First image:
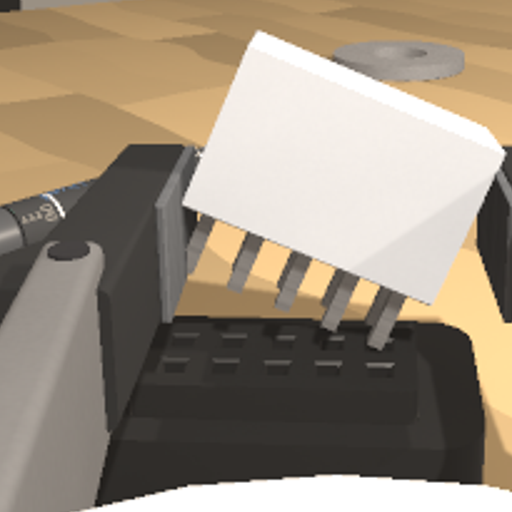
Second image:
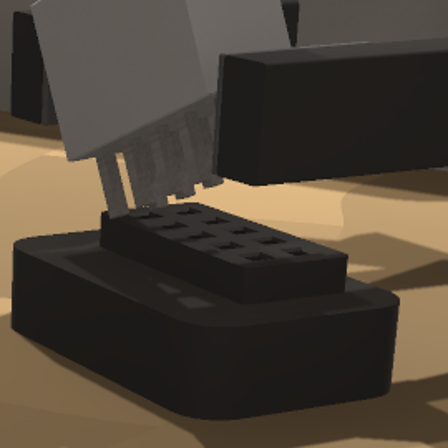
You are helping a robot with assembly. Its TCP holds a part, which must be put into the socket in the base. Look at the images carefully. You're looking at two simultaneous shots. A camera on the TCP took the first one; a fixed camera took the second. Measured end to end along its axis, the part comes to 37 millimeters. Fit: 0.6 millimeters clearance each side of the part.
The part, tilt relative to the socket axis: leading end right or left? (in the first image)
Left

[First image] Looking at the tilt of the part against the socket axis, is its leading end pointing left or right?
Left

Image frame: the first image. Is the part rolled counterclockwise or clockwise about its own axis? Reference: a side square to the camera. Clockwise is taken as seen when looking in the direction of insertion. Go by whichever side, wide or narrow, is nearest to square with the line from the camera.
Counterclockwise

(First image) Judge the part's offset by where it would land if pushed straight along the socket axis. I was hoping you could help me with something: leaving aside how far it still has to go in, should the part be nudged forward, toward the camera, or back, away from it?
forward

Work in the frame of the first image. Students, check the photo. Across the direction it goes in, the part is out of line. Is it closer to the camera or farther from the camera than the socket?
Farther

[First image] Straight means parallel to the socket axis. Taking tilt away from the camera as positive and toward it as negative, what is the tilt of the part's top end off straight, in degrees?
+2°

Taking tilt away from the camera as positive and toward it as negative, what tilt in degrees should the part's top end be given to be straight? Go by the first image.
-2°

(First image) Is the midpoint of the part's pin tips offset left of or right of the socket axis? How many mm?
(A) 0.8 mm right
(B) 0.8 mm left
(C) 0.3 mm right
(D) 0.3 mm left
A

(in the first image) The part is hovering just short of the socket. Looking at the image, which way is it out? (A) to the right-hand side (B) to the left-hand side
A

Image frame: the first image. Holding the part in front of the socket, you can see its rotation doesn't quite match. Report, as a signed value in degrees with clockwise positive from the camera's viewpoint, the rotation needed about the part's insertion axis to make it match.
+3 degrees

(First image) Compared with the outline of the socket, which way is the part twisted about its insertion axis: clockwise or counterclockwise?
It's twisted counterclockwise.
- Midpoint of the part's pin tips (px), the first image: [282, 297]
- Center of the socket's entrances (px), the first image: [278, 354]
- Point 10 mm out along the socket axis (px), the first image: [277, 296]
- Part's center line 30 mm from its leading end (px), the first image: [357, 131]
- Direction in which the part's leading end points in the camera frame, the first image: [-0.40, 0.90, 0.18]
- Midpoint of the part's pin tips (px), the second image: [193, 190]
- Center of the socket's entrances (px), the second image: [219, 232]
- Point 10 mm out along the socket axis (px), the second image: [223, 170]
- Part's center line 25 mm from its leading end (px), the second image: [157, 35]
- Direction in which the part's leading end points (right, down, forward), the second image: [0.24, 0.97, 0.06]
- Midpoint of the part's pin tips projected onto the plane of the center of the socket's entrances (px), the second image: [190, 235]
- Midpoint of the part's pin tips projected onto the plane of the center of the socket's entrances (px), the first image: [283, 338]

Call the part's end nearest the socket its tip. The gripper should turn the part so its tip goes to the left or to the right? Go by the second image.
So the tip goes to the left.

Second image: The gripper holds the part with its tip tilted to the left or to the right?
The tip is tilted to the right.

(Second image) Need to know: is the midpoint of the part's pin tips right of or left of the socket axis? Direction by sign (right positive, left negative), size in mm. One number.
-4.5
